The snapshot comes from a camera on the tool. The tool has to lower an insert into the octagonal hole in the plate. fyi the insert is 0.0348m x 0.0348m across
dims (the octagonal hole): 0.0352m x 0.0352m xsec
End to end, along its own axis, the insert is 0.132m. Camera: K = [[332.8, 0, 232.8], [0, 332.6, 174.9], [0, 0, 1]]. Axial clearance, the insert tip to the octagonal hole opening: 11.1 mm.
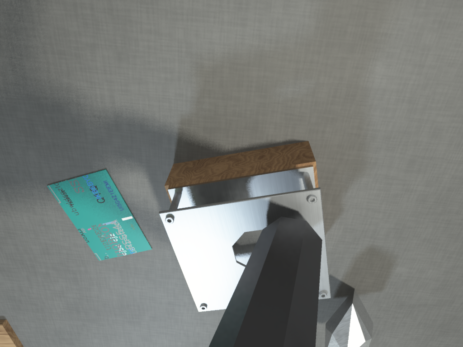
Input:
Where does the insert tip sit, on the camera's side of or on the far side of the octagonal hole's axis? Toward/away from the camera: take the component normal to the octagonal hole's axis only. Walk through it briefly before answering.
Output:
Tip at [290, 245], octagonal hole at [260, 251]
Gap along the axis ≈ 11.1 mm
Pushed straight in, it lands at [288, 233]
Its miss has a component of 16.2 px towards the camera
Scale that way ≈ 1.2 px/mm
Offset = 16.2 / 1.2 = 13.5 mm
Final answer: camera's side
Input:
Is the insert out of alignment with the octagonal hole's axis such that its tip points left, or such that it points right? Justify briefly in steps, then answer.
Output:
Tip at [290, 245]
50 mm back along its center line: [277, 297]
If it were straight, that would be at [301, 320]
The difference has a component of 22.3 px left
At about 2.21 px/mm, that's 22.3 / 2.21 = 10.1 mm
Its rear end leans asin(10.1 / 50) = 12° that way, so its tip points right
Final answer: right
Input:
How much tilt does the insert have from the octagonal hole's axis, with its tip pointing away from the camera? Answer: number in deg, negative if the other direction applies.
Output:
16
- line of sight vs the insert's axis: 28°
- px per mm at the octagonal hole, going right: 1.5
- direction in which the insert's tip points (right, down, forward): [0.28, -0.27, 0.92]
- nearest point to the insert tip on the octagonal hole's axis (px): [261, 263]
